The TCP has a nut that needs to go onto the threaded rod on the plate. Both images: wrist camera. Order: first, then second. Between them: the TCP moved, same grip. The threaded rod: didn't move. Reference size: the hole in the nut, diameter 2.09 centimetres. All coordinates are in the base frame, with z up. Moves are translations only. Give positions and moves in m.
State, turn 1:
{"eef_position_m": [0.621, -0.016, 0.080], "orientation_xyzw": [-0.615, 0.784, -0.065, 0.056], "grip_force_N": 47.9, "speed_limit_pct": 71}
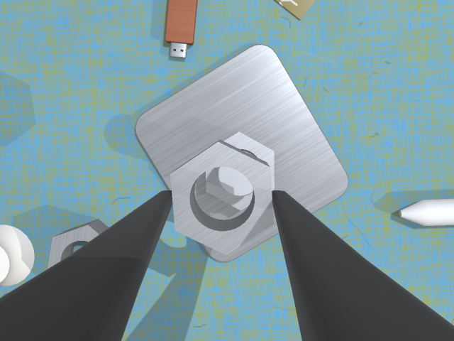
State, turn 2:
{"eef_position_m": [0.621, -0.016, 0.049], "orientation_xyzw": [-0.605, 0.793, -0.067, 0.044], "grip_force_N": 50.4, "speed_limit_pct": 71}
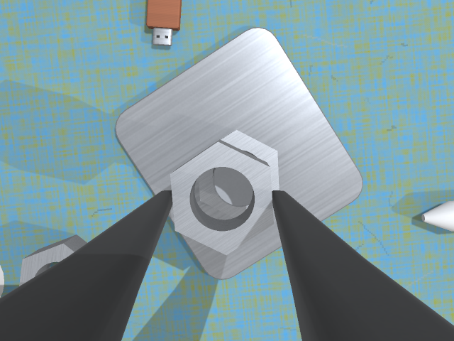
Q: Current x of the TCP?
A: 0.621 m

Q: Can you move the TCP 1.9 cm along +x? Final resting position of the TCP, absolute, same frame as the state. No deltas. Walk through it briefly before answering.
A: Now at [0.621, -0.016, 0.049]
Move by [0.019, 0.000, 0.000]
x: 0.621 + 0.019 = 0.640
y: -0.016 + 0.000 = -0.016
z: 0.049 + 0.000 = 0.049
=> [0.640, -0.016, 0.049]

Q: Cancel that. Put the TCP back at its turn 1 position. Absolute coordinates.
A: [0.621, -0.016, 0.080]
